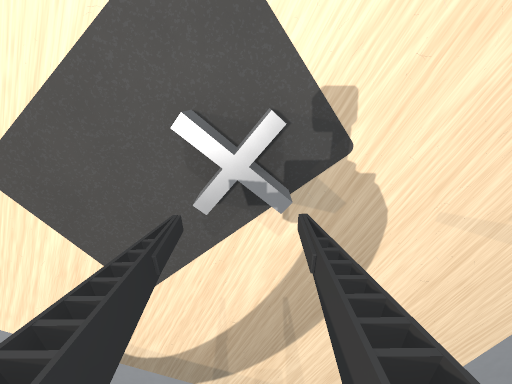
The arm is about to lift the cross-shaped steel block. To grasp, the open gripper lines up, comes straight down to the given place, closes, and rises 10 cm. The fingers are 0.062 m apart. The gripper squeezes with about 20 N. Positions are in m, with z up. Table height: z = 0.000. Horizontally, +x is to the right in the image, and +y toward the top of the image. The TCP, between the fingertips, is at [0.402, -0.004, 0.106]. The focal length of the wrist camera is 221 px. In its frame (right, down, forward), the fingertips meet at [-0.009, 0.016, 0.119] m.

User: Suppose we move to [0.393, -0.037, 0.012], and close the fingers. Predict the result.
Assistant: A finger hits the cross-shaped steel block on the way in.

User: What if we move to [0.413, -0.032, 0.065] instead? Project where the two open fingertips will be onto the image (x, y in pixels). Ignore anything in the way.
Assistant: [219, 225] and [300, 224]

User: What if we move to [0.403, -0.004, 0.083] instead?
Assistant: [194, 203] and [292, 202]

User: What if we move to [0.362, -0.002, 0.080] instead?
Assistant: [132, 199] and [228, 197]

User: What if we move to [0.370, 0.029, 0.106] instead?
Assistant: [107, 163] and [237, 161]

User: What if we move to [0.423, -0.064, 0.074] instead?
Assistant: [232, 266] and [312, 266]

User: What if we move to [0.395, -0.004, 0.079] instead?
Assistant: [184, 201] and [280, 199]

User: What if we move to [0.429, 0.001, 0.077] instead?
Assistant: [237, 192] and [332, 190]
